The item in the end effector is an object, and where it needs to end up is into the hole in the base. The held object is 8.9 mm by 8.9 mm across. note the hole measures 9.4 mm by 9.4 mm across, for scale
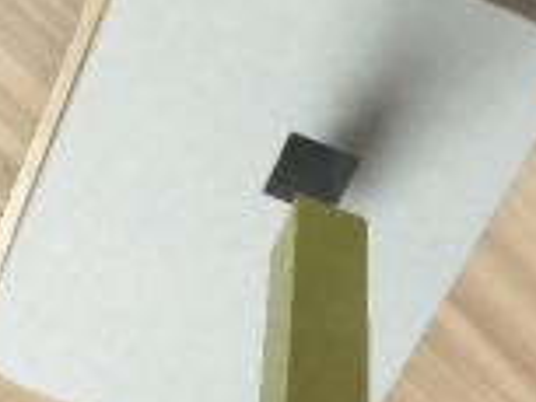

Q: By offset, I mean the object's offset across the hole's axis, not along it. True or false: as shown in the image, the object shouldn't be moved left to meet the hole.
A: False

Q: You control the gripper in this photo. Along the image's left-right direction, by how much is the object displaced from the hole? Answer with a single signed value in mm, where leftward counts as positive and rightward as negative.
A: -1.1 mm

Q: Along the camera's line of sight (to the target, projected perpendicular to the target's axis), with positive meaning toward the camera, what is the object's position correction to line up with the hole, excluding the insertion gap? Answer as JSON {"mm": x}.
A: {"mm": 3.9}

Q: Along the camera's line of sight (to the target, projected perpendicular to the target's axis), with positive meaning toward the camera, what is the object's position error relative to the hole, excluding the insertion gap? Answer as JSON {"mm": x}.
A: {"mm": -3.9}

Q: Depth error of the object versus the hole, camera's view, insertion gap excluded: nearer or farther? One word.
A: farther
